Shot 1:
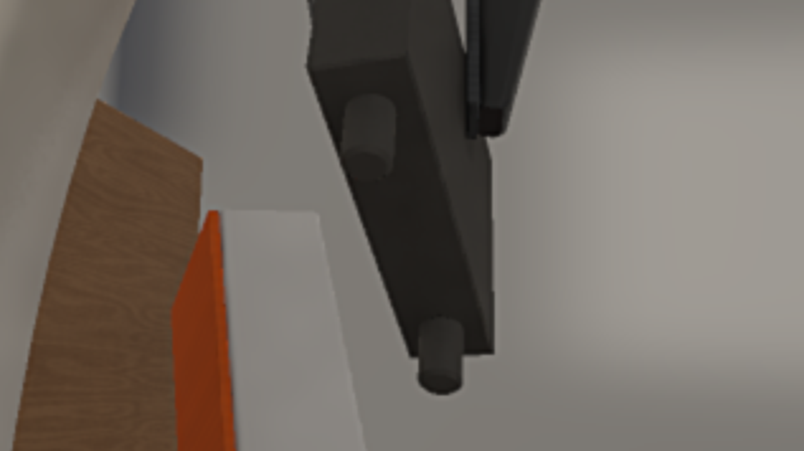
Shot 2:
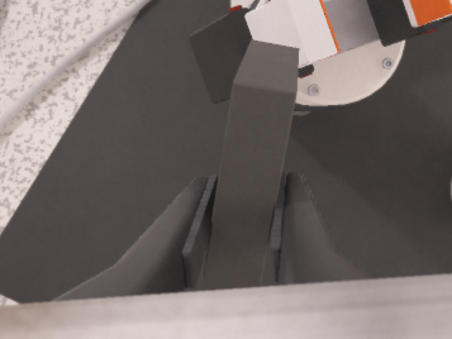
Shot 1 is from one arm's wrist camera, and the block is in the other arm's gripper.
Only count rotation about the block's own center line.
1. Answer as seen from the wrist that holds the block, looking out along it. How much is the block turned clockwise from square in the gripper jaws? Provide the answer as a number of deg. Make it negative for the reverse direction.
13.4
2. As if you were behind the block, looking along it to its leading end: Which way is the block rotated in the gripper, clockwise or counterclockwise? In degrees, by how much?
13.4 degrees clockwise
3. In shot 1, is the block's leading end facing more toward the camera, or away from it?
Toward
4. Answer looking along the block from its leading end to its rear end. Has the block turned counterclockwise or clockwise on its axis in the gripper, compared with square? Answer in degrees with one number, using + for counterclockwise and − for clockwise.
13.4
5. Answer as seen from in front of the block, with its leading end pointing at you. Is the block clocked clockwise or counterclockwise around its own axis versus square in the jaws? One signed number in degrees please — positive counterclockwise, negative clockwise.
13.4
